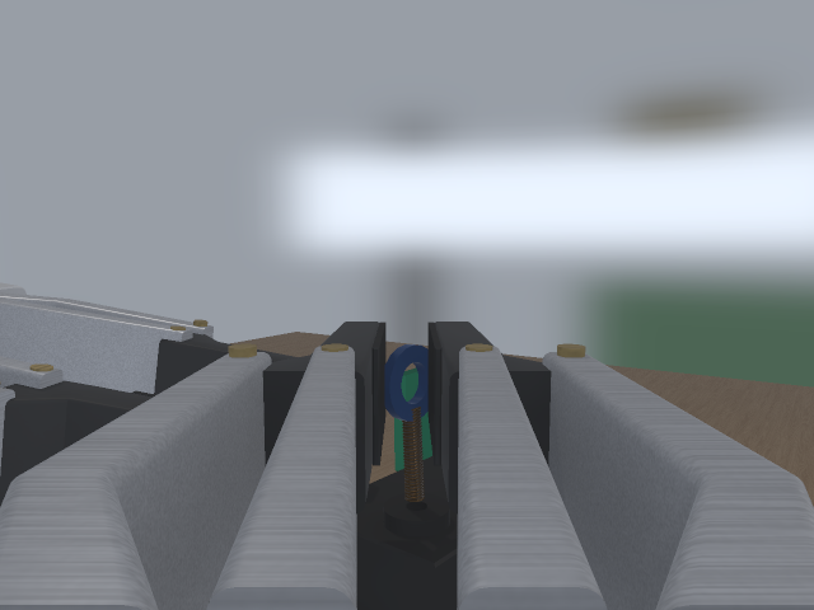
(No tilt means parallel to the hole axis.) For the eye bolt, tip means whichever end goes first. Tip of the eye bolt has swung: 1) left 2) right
2

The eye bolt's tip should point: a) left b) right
a

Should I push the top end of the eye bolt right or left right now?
Right
